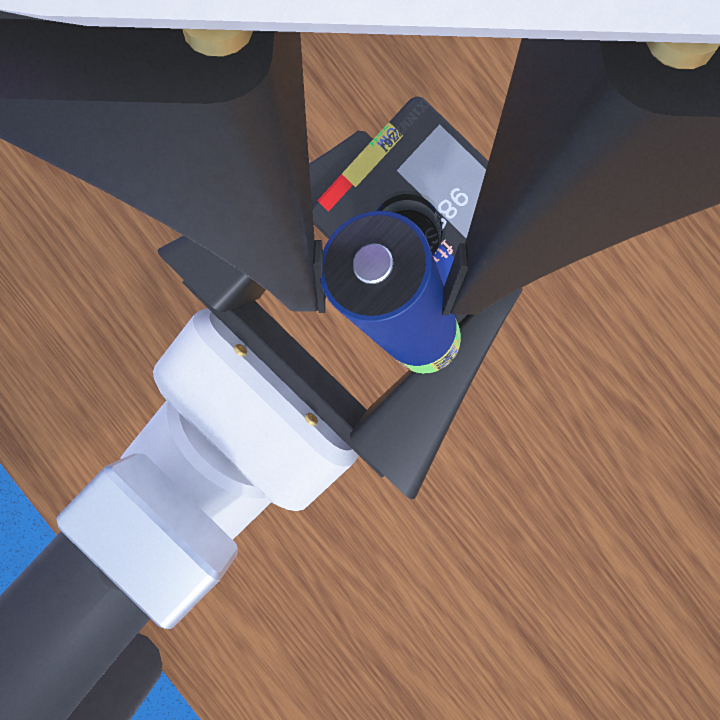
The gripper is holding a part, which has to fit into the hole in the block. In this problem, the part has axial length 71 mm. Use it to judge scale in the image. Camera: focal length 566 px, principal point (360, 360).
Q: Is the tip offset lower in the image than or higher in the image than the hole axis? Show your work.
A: Tip at (425, 338), hole at (406, 230)
Gap along the axis ≈ 3.4 mm
Pushed straight in, it lands at (425, 338)
Its miss has a component of 107.5 px toward the bottom of the picture
Scale that way ≈ 3.32 px/mm
Offset = 107.5 / 3.32 = 32.4 mm
Final answer: lower

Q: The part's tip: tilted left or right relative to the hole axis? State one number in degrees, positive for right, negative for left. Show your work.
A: Tip at (425, 338)
50 mm back along its center line: (394, 294)
If it were straight, that would be at (429, 352)
The difference has a component of 36.1 px left
At about 4.7 px/mm, that's 36.1 / 4.7 = 7.7 mm
Its back end leans asin(7.7 / 50) = 9° that way, so its tip points right
Final answer: 9

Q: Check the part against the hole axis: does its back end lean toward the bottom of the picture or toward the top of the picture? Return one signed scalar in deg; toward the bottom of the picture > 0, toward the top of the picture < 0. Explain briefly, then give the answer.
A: Tip at (425, 338)
50 mm back along its center line: (394, 294)
If it were straight, that would be at (429, 352)
The difference has a component of 57.3 px toward the top of the picture
At about 4.69 px/mm, that's 57.3 / 4.69 = 12.2 mm
Its back end leans asin(12.2 / 50) = 14° that way, so its tip points toward the bottom of the picture
Final answer: -14
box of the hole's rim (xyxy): [369, 193, 442, 267]
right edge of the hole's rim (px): (442, 230)
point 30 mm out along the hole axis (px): (404, 214)
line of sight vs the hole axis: 8°
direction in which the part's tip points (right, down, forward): [0.24, 0.16, 0.96]
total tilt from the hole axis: 17°
